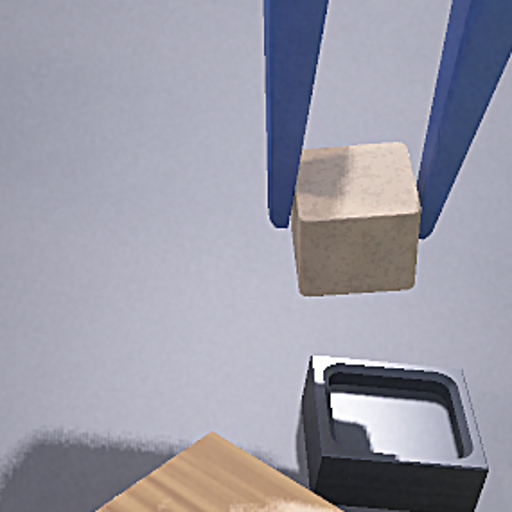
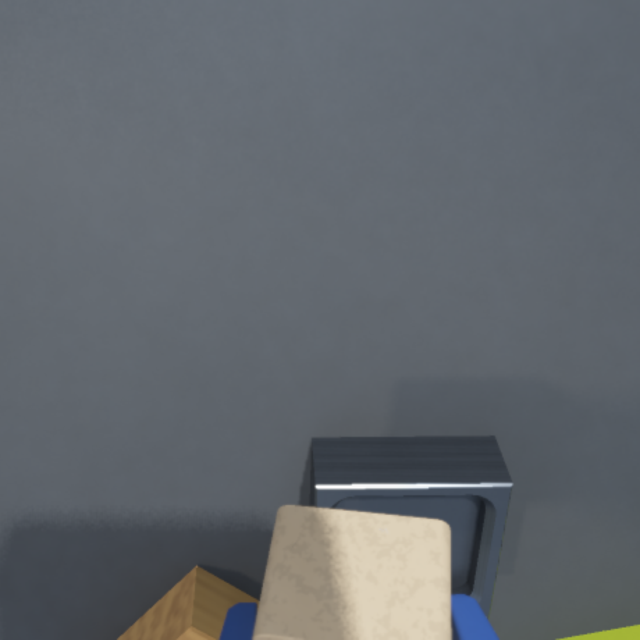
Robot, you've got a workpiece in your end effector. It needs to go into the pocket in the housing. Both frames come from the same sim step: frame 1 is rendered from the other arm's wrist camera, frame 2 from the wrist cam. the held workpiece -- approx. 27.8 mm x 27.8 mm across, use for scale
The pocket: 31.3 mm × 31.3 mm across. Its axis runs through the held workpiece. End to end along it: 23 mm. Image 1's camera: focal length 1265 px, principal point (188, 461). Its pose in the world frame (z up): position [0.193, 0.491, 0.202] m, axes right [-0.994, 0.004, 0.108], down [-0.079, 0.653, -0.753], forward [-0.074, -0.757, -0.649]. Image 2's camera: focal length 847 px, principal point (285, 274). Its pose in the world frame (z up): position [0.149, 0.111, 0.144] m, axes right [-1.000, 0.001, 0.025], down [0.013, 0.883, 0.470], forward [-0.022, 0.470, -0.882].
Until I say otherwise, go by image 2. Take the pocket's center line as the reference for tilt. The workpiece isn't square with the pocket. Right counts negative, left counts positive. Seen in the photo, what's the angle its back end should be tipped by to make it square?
-11°

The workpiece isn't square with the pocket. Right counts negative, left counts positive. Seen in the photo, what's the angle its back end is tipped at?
11°

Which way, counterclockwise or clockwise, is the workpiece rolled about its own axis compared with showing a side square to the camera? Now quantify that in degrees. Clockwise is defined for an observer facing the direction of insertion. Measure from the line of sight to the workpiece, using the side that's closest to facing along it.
2 degrees counterclockwise

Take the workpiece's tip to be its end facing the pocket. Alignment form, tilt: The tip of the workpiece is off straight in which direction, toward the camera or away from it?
The tip is off straight by 6° toward the camera.

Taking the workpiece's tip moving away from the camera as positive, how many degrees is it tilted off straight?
-6°

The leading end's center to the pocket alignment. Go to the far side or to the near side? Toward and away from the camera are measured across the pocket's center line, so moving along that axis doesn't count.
far side

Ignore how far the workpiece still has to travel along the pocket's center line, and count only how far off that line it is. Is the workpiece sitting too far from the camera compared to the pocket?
No
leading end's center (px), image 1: (351, 256)
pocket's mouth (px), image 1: (396, 409)
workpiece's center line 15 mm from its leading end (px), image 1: (353, 207)
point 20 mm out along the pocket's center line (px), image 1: (414, 342)
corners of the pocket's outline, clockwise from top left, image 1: (328, 365), (449, 376), (469, 456), (338, 444)
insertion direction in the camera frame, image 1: [-0.11, 0.75, 0.65]
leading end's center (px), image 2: (361, 564)
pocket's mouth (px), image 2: (407, 558)
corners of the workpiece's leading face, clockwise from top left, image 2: (276, 502), (451, 519), (439, 620), (283, 602)
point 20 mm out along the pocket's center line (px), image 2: (423, 638)
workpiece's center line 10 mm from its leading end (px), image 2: (356, 618)
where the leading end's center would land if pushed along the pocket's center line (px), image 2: (347, 461)
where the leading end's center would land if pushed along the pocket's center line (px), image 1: (332, 342)

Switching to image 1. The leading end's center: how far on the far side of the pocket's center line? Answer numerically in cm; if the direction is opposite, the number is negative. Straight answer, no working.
+2.21

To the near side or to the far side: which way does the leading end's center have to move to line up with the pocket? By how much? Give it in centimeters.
2.21 cm to the near side
